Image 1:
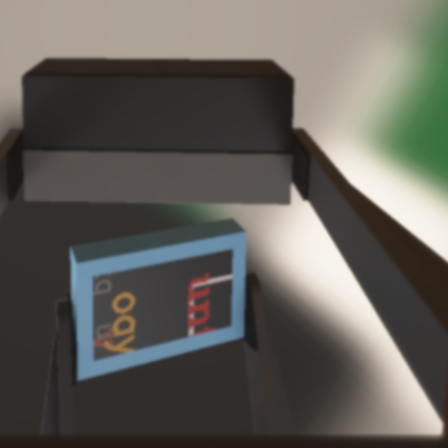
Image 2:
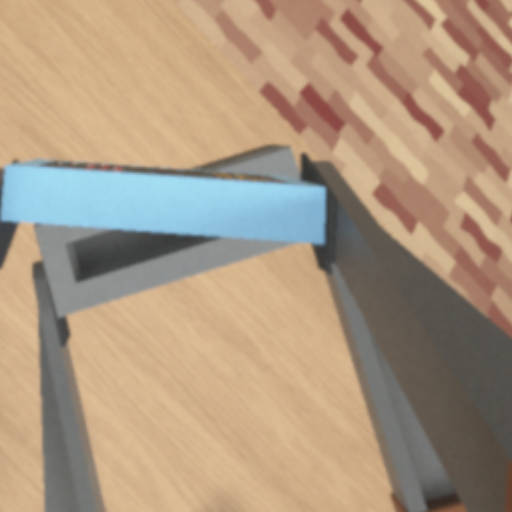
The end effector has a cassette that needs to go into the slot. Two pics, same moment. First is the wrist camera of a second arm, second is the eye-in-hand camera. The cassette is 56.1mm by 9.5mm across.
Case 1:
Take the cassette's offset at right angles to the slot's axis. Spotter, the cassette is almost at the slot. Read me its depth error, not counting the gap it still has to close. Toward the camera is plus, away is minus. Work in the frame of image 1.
-13 mm
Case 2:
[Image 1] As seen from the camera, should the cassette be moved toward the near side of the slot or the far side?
near
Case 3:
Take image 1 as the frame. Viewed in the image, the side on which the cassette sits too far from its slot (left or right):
Right
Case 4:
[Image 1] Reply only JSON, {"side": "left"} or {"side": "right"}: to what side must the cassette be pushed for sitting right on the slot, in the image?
{"side": "left"}
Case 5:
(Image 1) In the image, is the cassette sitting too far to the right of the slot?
Yes
